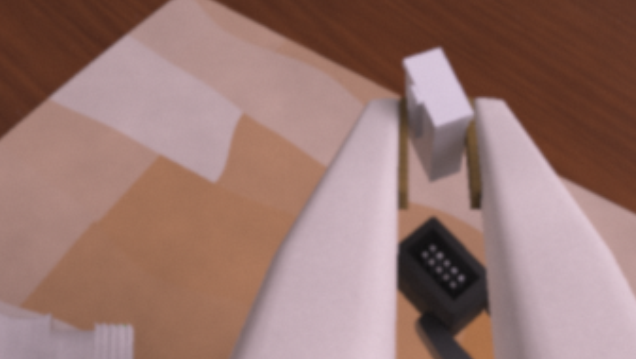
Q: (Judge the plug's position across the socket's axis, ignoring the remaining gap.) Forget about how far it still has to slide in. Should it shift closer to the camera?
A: Yes

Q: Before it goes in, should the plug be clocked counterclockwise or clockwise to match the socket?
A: counterclockwise

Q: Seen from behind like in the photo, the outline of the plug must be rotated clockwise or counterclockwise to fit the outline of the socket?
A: counterclockwise

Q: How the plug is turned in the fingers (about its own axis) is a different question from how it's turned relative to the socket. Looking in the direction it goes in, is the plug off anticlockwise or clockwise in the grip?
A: anticlockwise

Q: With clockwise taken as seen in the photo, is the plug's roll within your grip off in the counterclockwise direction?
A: Yes

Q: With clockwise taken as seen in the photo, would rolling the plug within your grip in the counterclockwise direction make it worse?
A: Yes

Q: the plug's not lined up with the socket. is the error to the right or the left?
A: to the left

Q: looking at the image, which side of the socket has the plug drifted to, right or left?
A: left

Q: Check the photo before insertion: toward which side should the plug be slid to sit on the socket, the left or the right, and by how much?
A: The right, 4 mm
